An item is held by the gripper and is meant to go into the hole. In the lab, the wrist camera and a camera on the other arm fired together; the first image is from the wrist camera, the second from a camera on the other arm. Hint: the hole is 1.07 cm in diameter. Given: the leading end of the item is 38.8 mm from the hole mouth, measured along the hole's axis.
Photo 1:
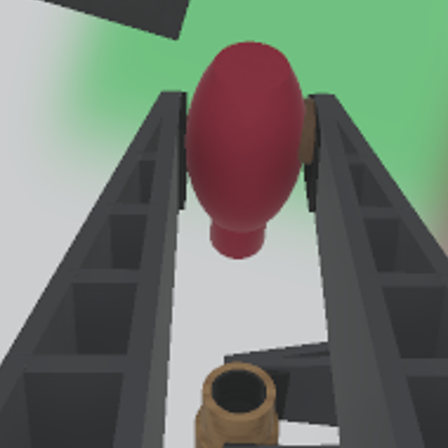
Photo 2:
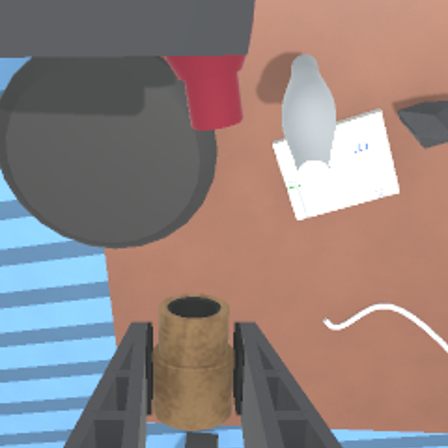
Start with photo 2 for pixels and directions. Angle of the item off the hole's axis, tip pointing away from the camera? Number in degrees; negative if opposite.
1

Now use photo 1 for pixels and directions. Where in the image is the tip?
(237, 238)

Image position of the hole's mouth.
(238, 390)

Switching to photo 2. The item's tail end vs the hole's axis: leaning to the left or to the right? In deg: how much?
10 degrees left

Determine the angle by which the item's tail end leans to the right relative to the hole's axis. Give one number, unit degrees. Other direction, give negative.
-10

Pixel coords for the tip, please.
(217, 123)

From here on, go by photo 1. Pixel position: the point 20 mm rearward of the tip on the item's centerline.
(243, 167)

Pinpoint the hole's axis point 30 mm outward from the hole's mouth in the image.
(244, 287)

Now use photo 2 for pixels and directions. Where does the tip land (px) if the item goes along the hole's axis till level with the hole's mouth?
(212, 304)

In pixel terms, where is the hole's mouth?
(194, 307)

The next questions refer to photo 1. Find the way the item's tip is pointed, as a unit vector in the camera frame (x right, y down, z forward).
[-0.05, 0.71, 0.70]

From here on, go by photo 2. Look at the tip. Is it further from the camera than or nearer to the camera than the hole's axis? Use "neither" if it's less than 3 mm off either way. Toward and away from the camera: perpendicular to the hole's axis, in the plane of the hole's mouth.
neither

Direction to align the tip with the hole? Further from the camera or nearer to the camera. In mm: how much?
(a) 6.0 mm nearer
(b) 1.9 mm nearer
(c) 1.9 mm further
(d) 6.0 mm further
b

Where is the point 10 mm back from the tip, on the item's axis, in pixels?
(210, 71)

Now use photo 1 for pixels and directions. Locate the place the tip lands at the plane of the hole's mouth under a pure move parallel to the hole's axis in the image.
(230, 375)

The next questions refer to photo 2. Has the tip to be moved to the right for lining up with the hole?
no
